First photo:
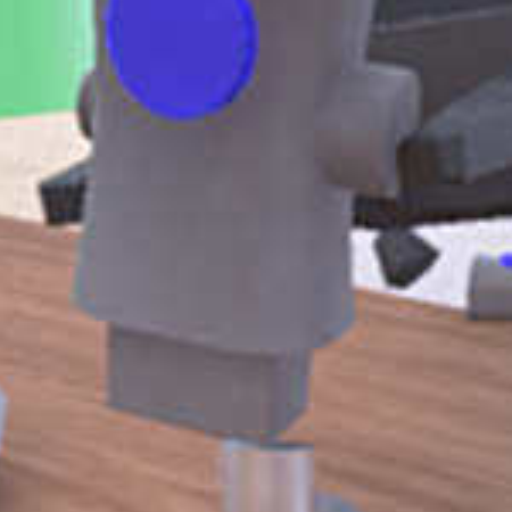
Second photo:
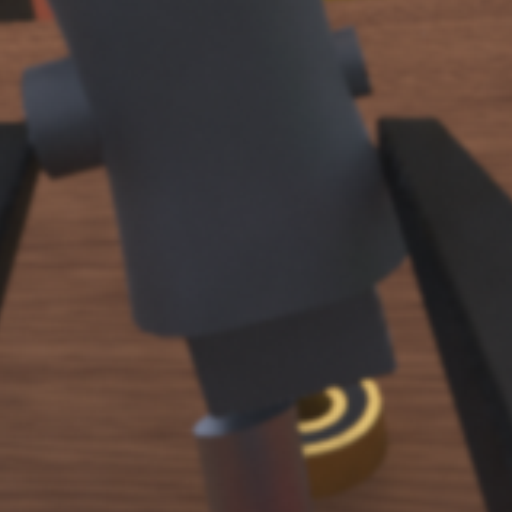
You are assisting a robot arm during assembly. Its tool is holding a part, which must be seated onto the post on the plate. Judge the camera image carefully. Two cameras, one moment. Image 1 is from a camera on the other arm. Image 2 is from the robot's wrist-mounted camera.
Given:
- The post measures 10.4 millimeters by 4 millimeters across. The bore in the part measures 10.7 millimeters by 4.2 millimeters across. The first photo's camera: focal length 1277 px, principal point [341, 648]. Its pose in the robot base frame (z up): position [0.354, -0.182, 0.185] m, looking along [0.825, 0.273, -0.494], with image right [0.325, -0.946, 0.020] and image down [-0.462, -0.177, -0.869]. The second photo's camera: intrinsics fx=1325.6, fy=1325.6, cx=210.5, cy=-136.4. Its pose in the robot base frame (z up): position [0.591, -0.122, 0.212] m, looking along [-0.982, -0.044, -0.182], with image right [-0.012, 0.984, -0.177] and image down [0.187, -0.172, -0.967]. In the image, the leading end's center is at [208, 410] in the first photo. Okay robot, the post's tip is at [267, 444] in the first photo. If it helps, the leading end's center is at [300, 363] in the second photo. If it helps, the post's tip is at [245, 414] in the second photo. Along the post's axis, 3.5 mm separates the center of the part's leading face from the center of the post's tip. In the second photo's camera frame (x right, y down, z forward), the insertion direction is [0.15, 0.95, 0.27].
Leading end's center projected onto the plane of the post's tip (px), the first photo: [208, 442]
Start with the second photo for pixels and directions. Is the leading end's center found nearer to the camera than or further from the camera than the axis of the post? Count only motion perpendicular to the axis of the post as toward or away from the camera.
Further
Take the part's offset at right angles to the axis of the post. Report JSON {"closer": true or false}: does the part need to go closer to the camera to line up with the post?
{"closer": true}
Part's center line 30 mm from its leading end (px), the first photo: [226, 108]
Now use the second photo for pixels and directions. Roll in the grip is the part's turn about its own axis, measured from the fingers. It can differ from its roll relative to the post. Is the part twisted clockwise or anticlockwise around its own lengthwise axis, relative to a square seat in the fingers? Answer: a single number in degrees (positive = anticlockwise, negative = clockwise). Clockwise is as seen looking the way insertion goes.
-1
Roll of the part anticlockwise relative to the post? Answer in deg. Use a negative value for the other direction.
-15
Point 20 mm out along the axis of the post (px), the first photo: [268, 250]
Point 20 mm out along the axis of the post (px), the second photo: [213, 234]
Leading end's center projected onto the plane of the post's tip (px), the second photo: [305, 394]
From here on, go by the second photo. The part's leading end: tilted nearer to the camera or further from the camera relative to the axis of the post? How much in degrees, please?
Nearer, 6 degrees
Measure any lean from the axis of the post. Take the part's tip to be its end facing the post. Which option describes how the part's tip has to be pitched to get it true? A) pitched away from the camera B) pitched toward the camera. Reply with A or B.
A
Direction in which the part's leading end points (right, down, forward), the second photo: [0.28, 0.95, 0.16]
